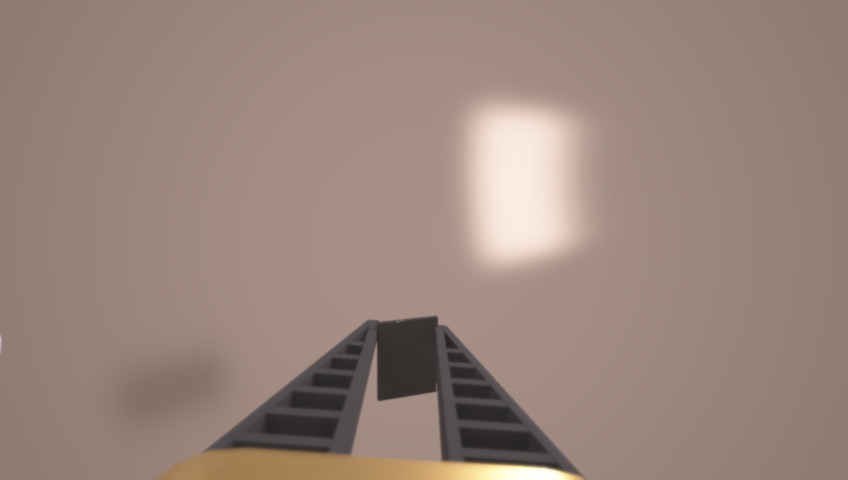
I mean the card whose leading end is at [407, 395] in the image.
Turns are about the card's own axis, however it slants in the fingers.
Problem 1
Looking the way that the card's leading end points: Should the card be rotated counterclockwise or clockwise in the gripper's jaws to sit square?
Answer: clockwise
